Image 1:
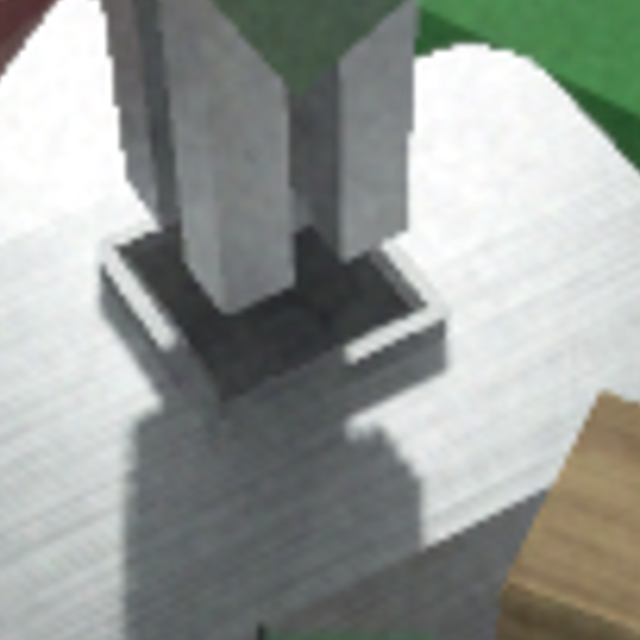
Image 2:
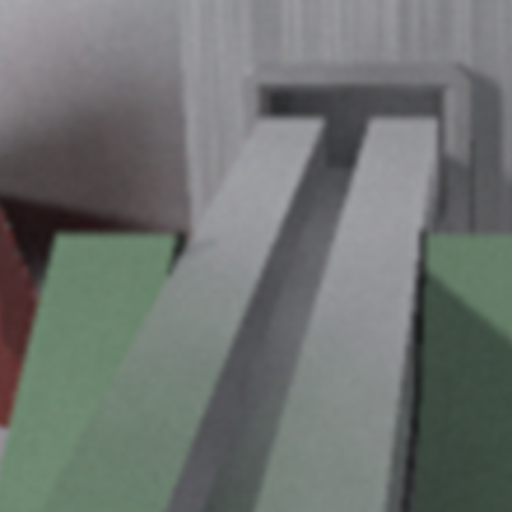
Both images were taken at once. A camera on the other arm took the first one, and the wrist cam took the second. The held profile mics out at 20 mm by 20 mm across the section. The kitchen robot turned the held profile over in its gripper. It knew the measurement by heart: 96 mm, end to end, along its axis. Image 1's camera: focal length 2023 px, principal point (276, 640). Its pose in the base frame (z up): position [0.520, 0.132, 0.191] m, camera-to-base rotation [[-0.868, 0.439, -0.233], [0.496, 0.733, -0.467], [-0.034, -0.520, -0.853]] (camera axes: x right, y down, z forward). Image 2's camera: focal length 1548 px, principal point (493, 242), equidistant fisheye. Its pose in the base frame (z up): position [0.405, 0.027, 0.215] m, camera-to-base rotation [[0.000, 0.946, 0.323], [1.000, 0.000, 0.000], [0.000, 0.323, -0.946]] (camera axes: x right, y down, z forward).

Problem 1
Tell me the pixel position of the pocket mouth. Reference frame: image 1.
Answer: (269, 277)
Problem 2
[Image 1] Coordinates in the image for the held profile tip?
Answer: (265, 205)
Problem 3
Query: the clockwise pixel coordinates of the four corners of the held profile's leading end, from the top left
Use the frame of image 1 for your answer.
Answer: (124, 180), (303, 102), (409, 231), (224, 316)
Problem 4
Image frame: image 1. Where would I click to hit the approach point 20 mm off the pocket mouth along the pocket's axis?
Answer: (261, 130)
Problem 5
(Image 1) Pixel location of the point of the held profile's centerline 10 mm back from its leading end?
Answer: (261, 128)
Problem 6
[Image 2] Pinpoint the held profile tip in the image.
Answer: (350, 204)
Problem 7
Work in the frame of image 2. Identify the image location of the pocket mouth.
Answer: (357, 178)
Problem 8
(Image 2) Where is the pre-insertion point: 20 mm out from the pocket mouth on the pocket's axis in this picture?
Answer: (342, 231)
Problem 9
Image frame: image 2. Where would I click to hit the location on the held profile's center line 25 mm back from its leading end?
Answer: (328, 280)
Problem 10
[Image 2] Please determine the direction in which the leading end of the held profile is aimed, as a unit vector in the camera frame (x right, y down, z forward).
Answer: [0.00, -0.32, 0.95]
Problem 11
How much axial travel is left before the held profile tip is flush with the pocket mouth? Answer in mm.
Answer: 10.2 mm
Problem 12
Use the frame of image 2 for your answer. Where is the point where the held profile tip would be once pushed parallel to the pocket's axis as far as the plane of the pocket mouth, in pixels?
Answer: (357, 178)
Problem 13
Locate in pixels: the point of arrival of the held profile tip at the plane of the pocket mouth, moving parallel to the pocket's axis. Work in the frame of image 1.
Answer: (269, 277)
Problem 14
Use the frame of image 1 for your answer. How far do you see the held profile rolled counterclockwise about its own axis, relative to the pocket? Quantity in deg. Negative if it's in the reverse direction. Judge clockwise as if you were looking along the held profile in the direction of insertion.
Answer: 0
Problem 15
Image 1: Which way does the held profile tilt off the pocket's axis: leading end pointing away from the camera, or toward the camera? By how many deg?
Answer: 0 deg
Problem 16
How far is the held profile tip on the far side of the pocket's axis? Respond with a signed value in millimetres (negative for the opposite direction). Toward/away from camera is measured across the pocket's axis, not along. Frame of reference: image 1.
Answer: 0.0
